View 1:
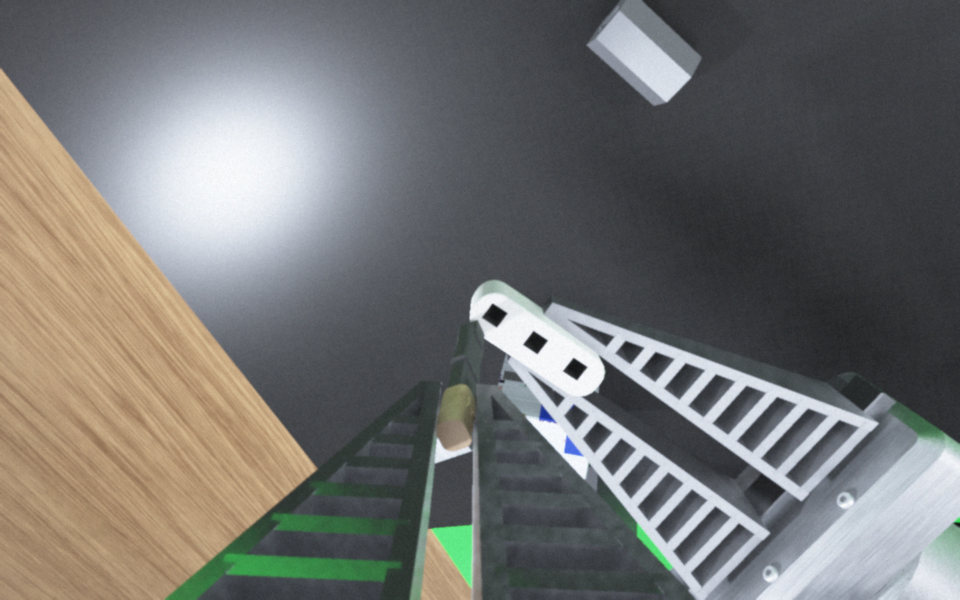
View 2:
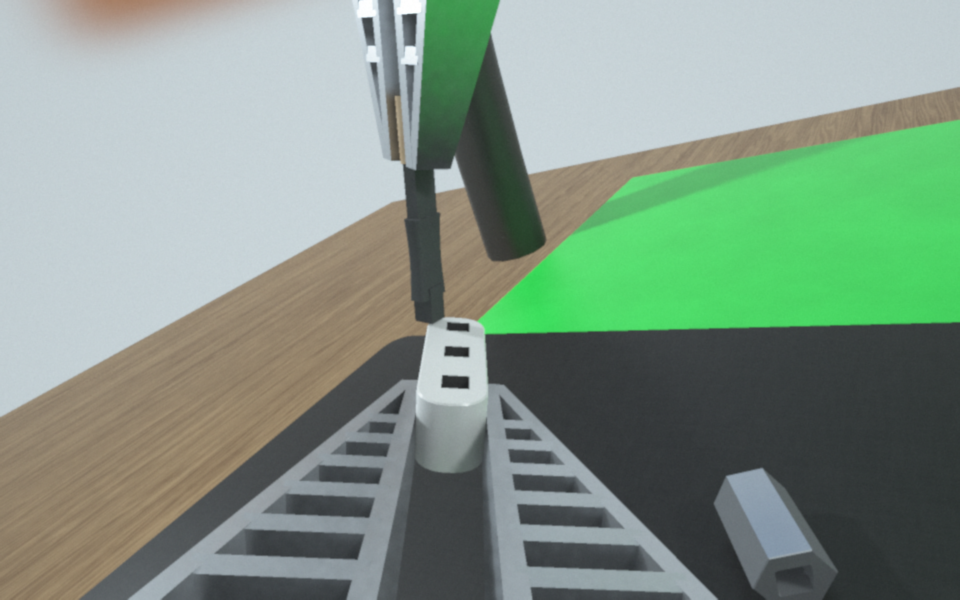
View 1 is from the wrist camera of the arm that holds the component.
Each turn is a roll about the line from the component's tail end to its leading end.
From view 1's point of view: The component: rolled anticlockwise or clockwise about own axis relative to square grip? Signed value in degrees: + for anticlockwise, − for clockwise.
27
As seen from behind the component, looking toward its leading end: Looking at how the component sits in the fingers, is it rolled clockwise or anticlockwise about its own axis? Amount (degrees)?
27° anticlockwise
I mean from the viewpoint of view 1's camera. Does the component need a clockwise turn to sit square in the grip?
Yes
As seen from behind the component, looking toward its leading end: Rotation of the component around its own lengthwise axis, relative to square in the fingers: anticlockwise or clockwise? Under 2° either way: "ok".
Anticlockwise
